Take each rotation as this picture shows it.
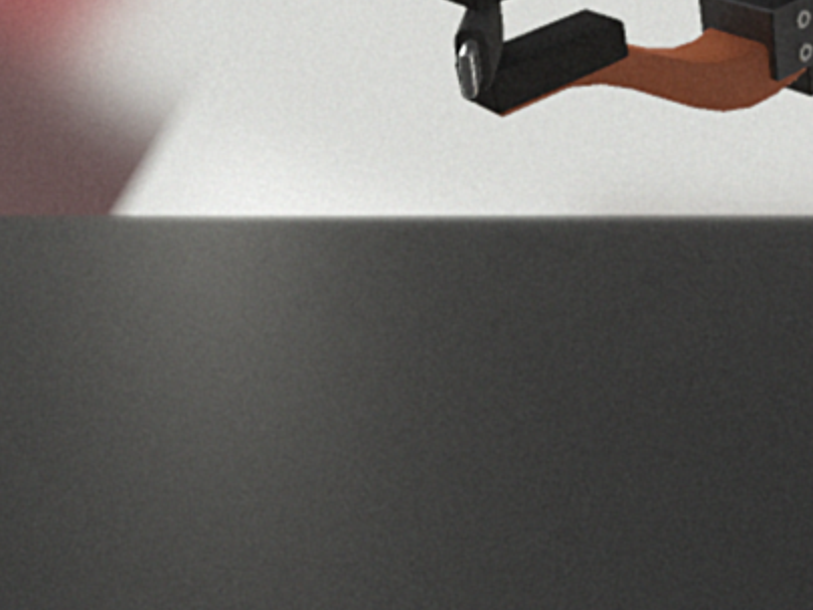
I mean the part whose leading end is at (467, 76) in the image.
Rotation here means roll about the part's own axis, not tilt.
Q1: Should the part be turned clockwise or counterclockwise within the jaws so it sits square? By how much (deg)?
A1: counterclockwise, 5°
